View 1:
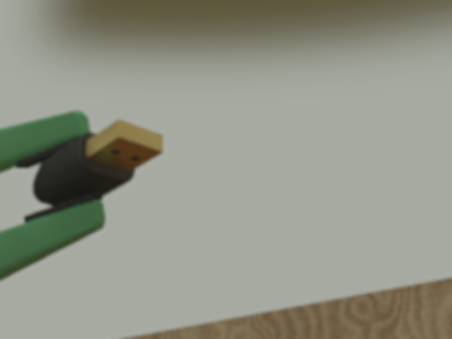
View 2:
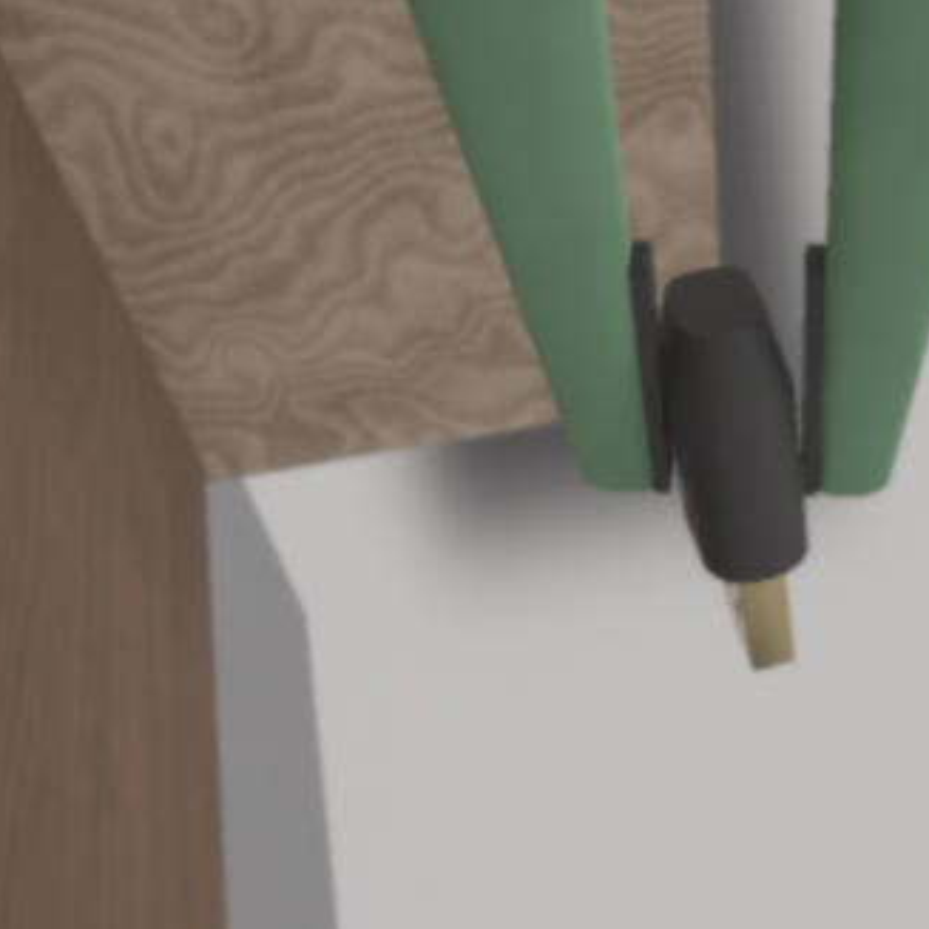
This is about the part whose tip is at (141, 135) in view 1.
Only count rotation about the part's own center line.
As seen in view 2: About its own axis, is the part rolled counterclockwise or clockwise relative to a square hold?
counterclockwise

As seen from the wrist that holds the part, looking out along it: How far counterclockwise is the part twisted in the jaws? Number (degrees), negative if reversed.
17
